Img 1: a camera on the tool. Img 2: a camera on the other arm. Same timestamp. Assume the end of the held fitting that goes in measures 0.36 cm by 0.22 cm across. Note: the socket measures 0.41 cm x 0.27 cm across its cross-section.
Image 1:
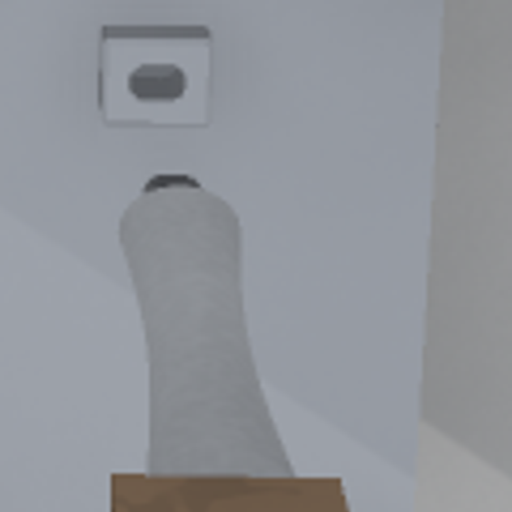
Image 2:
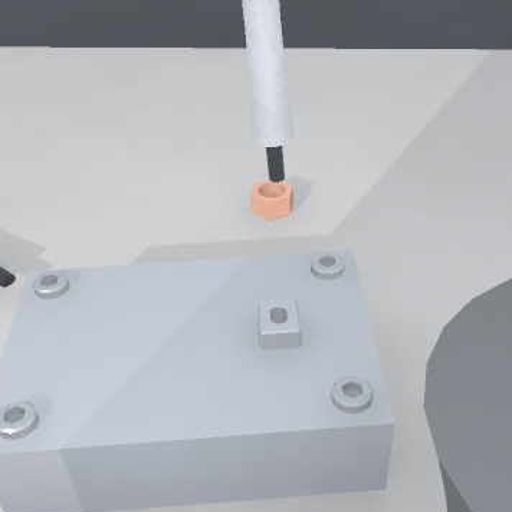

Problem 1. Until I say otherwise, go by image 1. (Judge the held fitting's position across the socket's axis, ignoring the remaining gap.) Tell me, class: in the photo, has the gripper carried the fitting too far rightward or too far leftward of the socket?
It has carried it too far leftward.
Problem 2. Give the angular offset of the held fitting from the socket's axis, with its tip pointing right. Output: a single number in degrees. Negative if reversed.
+1.4
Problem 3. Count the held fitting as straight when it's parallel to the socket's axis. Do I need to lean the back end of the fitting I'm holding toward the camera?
Yes.
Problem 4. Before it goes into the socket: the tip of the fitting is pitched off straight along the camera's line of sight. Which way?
Toward the lens
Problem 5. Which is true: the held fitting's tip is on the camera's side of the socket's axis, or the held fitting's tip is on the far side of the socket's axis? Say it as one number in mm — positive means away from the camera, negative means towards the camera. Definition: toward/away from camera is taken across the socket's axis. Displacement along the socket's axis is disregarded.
-0.8
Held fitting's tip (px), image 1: (172, 191)
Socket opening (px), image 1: (157, 84)
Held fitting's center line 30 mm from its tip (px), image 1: (212, 435)
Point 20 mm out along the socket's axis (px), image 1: (179, 175)
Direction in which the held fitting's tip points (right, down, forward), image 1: [0.03, -0.25, 0.97]
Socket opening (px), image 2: (278, 314)
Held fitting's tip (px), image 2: (276, 175)
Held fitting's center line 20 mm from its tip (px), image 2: (262, 23)
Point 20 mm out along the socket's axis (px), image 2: (273, 208)
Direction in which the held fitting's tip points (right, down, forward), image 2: [0.07, 0.71, 0.71]
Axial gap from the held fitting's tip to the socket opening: 24.7 mm
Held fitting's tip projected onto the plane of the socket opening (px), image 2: (282, 310)
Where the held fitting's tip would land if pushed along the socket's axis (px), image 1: (146, 75)
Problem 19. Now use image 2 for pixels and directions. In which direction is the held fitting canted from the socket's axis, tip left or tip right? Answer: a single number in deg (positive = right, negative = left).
+2.6
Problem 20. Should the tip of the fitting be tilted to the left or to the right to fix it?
The tip should be tilted to the left.
